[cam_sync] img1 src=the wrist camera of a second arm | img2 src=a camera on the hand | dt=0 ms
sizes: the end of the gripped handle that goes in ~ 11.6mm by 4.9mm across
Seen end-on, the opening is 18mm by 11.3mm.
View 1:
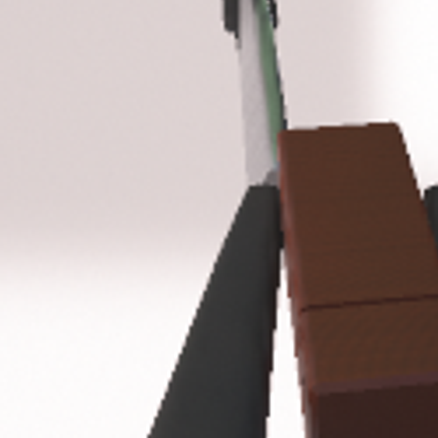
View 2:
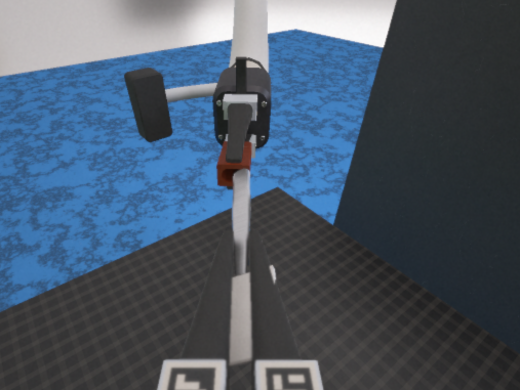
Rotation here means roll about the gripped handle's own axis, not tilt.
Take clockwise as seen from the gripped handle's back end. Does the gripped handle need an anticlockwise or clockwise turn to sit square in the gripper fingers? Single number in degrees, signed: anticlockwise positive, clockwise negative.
-24
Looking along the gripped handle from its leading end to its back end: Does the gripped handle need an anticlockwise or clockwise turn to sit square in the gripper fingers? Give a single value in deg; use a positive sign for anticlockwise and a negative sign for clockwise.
24
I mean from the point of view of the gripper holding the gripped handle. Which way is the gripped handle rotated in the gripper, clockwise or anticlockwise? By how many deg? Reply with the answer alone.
24° anticlockwise
